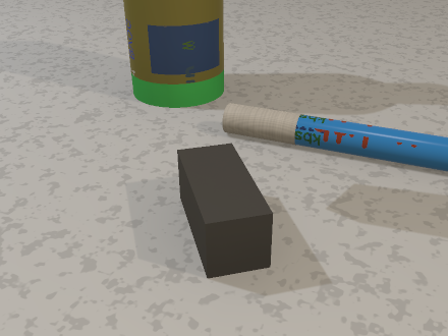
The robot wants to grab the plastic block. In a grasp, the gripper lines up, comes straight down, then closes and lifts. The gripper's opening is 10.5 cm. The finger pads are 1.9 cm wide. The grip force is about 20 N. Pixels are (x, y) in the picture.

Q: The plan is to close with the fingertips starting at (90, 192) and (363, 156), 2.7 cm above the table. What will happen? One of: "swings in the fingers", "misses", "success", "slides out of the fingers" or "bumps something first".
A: misses
